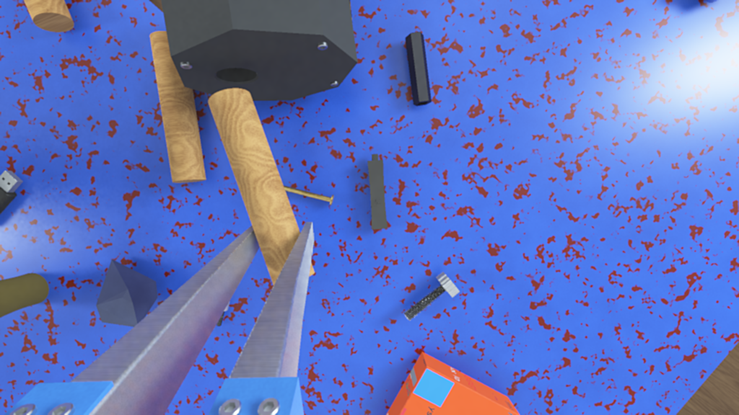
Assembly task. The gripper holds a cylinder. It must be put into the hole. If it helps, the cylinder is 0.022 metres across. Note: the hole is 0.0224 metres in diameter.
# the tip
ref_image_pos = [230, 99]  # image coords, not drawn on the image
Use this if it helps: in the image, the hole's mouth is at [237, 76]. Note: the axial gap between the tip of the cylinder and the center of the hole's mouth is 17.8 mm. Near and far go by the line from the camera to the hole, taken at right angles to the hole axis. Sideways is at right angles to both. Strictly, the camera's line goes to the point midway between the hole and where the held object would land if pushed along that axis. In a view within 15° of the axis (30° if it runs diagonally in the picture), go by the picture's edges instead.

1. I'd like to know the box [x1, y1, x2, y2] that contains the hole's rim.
[216, 68, 257, 83]
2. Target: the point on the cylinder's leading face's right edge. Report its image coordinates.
[250, 95]
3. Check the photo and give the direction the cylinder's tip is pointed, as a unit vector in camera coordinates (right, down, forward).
[-0.34, -0.94, 0.02]
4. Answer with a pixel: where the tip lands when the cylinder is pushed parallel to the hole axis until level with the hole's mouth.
[224, 65]
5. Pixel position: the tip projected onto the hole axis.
[241, 107]
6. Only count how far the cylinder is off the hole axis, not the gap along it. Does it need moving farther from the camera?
Yes.
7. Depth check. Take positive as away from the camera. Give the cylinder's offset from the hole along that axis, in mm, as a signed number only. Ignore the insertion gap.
-14.9
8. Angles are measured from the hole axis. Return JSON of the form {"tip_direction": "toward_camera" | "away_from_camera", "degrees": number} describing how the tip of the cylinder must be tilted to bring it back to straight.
{"tip_direction": "toward_camera", "degrees": 9}
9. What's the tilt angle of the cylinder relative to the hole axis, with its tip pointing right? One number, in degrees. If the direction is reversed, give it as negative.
-10
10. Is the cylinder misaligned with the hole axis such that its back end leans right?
yes
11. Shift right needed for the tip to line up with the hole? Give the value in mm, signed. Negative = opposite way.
5.6
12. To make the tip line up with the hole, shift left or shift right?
right
